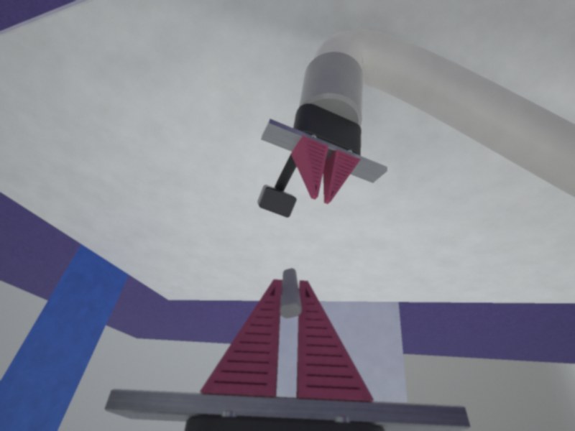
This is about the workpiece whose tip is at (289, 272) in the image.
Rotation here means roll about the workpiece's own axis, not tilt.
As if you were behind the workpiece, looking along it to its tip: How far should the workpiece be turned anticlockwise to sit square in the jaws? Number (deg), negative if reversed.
-16
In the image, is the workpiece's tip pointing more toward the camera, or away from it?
Away
